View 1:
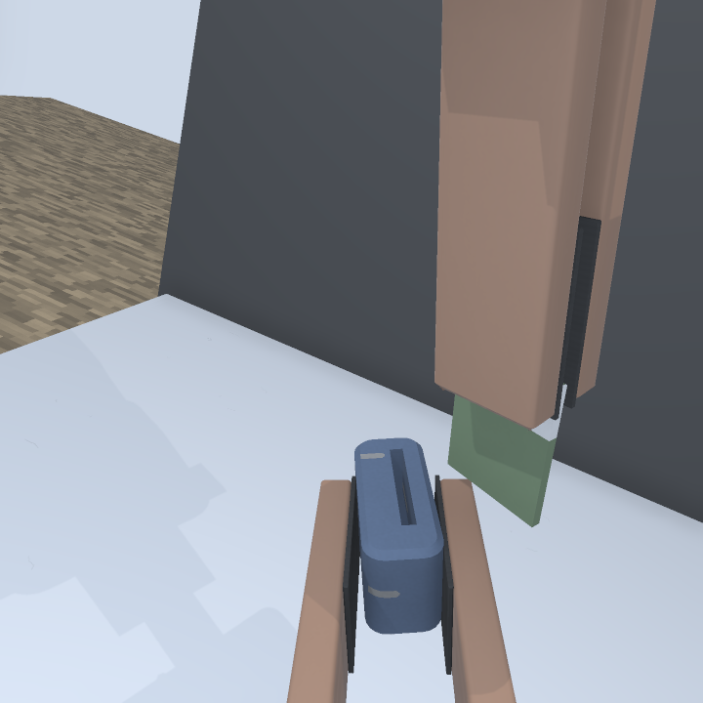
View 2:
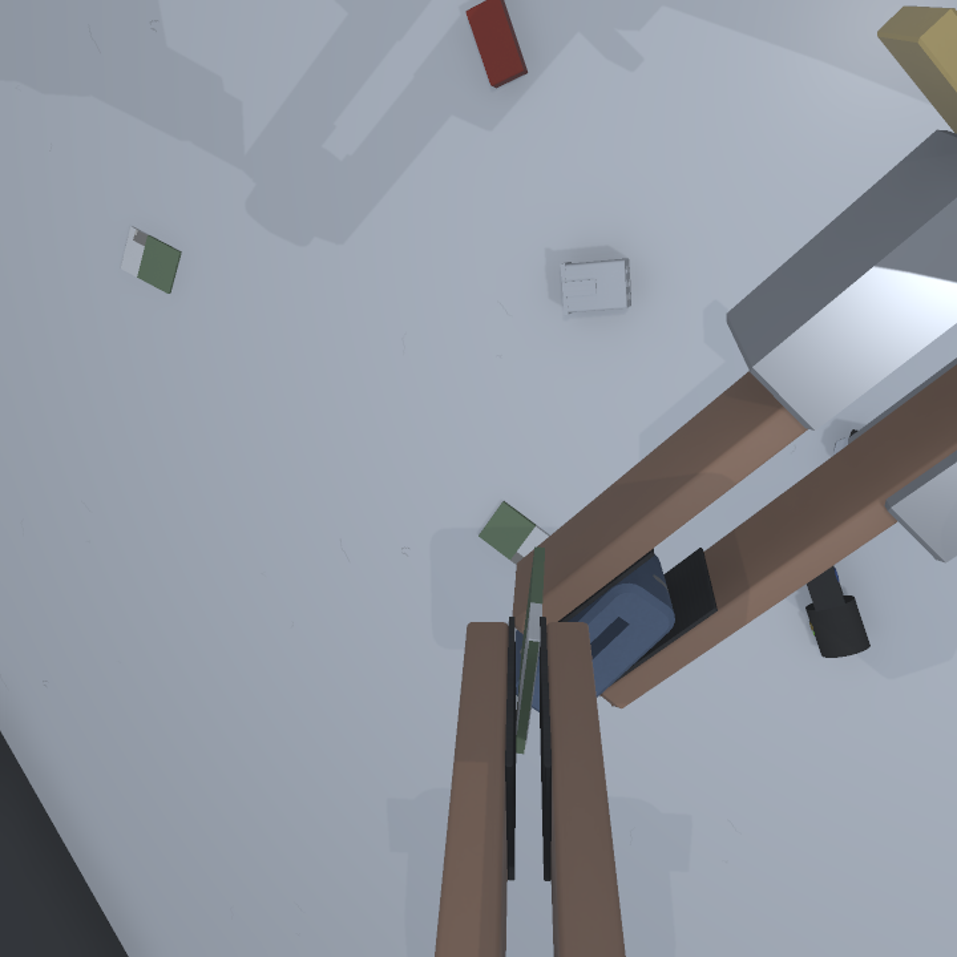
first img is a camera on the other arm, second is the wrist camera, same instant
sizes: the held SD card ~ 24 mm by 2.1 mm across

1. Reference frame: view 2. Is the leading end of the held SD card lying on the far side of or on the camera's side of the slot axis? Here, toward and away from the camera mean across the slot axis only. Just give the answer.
camera's side
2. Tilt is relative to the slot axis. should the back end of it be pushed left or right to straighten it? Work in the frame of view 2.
right
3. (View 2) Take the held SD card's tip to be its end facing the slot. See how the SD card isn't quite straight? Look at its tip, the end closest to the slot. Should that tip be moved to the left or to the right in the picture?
Left
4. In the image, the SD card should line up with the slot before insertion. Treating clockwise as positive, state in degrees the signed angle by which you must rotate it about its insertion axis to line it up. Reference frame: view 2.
+33°
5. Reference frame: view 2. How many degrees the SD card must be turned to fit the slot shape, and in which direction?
33° clockwise
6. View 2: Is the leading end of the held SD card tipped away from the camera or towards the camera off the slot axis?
away
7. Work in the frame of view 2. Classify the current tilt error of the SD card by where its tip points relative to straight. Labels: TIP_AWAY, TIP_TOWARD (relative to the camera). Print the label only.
TIP_AWAY
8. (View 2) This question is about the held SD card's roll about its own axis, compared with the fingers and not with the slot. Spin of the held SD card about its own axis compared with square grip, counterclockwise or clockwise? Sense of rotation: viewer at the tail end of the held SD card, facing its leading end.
clockwise
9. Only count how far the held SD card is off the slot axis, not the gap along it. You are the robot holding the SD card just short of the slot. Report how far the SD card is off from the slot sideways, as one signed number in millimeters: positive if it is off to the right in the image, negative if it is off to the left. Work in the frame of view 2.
-10 mm
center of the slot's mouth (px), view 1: (402, 484)
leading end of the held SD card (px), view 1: (490, 492)
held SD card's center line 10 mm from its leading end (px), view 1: (496, 453)
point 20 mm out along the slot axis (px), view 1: (401, 406)
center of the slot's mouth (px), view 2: (584, 658)
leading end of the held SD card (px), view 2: (533, 598)
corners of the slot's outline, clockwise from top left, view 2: (540, 690), (618, 616), (629, 624), (551, 698)
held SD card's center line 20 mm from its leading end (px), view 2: (529, 657)
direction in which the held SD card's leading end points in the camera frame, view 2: [0.09, -0.40, 0.91]
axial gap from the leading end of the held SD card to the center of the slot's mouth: 1 mm
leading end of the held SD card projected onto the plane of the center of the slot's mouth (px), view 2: (533, 597)
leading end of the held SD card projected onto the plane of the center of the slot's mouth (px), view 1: (490, 494)
